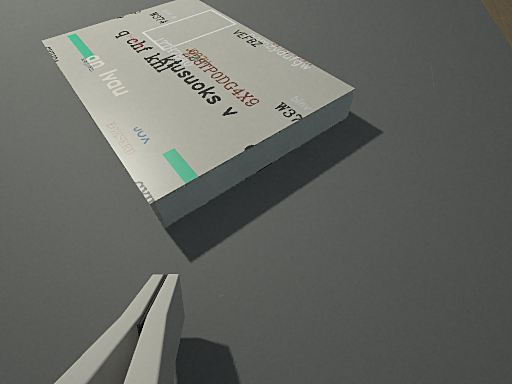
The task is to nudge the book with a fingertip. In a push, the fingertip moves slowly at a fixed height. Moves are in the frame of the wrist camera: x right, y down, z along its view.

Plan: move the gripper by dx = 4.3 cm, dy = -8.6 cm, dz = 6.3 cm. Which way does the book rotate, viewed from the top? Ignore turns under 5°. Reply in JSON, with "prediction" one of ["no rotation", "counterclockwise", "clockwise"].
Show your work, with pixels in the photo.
The push goes from (169, 297) to (273, 114).
In the photo, it goes mostly up.
The center of mass is at (181, 76). Projected to the push's height, it's at (180, 71).
The push's line passes right of the center of mass.
Pushing up, right of the center of mass, turns it counterclockwise.
Answer: {"prediction": "counterclockwise"}

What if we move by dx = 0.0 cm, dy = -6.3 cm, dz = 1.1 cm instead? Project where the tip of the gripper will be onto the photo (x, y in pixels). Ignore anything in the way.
(177, 133)
